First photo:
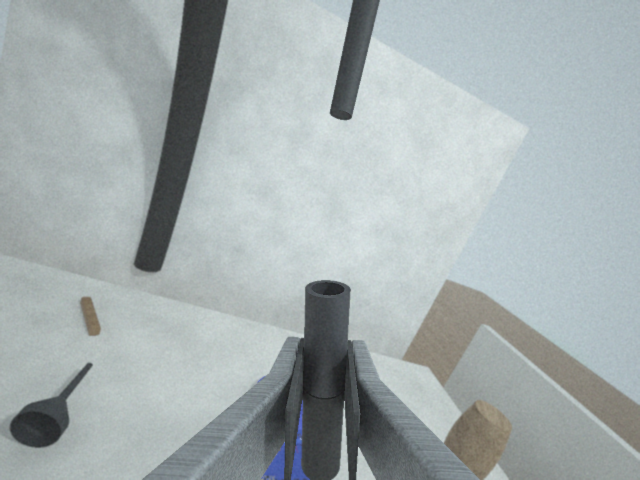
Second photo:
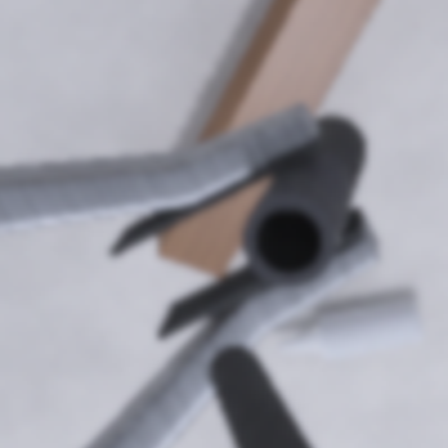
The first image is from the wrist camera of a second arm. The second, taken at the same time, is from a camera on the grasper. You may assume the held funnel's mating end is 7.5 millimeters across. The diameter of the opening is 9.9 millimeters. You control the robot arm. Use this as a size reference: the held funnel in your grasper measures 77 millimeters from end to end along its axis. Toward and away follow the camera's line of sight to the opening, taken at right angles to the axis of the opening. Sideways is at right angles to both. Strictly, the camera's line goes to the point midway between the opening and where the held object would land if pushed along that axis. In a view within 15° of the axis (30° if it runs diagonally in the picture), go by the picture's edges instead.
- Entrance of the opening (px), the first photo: (327, 288)
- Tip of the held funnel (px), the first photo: (340, 115)
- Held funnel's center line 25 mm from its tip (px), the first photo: (361, 22)
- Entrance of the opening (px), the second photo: (288, 241)
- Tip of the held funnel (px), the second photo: (234, 369)
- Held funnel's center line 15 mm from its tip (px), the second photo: (260, 423)
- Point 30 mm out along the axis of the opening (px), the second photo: (258, 304)
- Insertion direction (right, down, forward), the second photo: [0.02, -0.16, 0.99]
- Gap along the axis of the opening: 49 mm
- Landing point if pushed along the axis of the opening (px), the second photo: (288, 252)
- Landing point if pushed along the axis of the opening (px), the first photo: (332, 289)

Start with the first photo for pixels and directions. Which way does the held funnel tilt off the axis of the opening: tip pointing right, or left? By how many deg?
Left, 10.0 deg

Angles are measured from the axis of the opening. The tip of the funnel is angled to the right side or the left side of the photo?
It is angled to the left side.

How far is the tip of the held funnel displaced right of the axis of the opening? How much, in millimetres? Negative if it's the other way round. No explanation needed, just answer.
1

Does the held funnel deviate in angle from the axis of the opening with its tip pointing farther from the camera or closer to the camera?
Closer

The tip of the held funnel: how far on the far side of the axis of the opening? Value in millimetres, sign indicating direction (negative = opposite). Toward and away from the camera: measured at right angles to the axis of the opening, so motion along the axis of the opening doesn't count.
-1
